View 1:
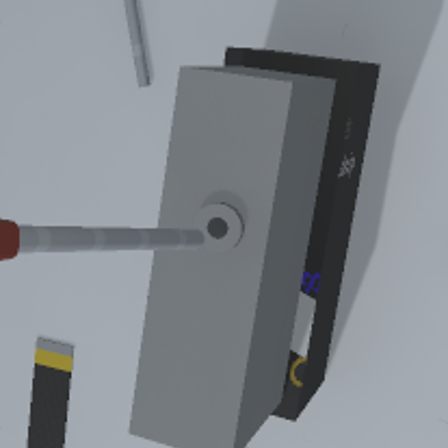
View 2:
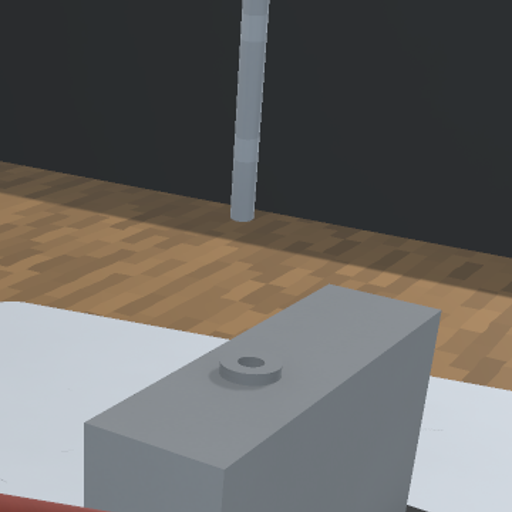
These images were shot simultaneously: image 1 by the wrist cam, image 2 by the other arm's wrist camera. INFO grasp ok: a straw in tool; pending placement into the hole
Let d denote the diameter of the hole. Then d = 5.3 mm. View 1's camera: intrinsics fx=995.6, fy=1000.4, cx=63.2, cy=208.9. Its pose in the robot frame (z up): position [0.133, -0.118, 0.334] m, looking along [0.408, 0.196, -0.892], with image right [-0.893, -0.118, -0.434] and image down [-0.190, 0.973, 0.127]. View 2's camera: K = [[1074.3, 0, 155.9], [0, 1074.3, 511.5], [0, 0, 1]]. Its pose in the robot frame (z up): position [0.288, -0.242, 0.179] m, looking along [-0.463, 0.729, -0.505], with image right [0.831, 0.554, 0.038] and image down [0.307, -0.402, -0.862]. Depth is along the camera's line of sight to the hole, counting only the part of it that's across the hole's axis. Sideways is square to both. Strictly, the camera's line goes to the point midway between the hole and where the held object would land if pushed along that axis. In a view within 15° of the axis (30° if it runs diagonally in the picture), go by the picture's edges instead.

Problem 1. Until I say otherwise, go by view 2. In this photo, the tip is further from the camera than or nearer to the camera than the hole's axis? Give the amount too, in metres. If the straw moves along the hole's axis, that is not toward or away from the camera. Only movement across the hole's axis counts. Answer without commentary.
0.0006 m nearer
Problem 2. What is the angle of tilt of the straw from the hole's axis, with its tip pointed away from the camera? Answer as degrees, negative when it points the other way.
+9
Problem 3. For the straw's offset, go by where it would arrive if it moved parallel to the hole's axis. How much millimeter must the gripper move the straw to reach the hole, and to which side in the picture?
3.9 mm to the right
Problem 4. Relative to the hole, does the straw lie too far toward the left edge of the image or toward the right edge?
It lies too far toward the left edge.
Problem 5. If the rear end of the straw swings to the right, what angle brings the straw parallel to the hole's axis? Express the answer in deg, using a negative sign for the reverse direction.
+1
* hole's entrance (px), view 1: (217, 227)
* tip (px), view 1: (195, 238)
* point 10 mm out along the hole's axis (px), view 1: (205, 234)
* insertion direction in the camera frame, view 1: [0.43, -0.13, 0.89]
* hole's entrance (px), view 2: (251, 362)
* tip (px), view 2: (242, 216)
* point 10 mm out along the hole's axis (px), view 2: (255, 312)
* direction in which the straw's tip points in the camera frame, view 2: [-0.01, 0.77, 0.63]
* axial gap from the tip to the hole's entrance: 0.0278 m
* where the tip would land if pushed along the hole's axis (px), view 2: (230, 361)
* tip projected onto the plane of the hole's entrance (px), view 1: (231, 221)
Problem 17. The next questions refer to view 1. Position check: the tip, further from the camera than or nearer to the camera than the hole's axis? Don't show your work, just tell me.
nearer
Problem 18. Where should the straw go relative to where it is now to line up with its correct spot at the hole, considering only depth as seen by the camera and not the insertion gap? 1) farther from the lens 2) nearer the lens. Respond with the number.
1
